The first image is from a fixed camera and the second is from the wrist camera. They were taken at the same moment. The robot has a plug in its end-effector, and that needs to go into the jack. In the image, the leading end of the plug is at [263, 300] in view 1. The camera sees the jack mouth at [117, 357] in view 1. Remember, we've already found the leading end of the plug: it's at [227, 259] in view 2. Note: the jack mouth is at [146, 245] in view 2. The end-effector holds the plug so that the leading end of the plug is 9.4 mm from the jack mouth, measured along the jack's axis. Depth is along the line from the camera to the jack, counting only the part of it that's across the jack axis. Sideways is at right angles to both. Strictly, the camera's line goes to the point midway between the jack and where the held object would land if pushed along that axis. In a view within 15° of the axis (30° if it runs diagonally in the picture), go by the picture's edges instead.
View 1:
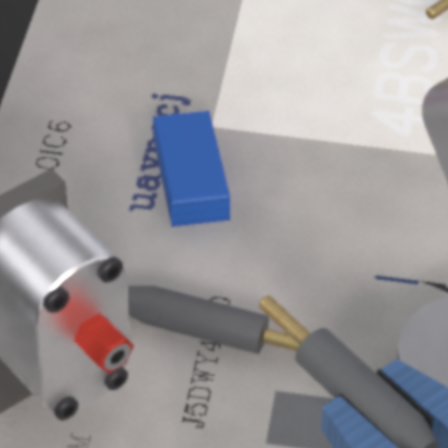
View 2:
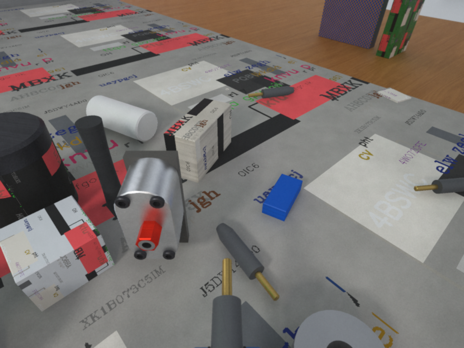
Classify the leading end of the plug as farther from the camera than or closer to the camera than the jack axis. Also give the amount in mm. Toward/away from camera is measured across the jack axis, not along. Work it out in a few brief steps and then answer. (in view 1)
View 1: tip at [263, 300], jack at [117, 357]
View 2: tip at [227, 259], jack at [146, 245]
Let g be the gap along the axis, d the offset away from view 1's camera, and s the offset downward in view 1
s ≈ -33.5 mm
In view 1 it looks 14.7 mm out along the axis: 0.85 g + 0.53 d + 0.03 s = 14.7
In view 2 it looks 33.6 mm across the axis (right is positive): 0.72 d - 0.7 s = 33.6
Solving: g = 9.7 mm, d = 14.1 mm
Answer: Farther, 14.1 mm
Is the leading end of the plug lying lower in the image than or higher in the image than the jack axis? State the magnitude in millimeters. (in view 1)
Higher, 33.5 mm
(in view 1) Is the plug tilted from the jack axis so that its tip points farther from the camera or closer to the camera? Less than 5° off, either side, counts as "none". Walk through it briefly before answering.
If it were straight, the plug would be seen about 60° from end-on
It's seen about 60° from end-on
Its tail end leans 60 - 60 = 0°
Answer: none
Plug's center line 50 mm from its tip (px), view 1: [405, 432]
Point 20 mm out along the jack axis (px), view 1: [169, 410]
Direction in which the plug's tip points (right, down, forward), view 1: [-0.64, -0.60, 0.48]
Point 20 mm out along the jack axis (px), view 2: [135, 287]
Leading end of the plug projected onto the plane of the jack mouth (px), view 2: [227, 241]
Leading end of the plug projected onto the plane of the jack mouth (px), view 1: [238, 277]
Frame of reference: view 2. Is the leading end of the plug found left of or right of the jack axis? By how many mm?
Right, 35.4 mm
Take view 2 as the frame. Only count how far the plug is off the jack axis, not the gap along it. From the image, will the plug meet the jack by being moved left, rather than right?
Yes
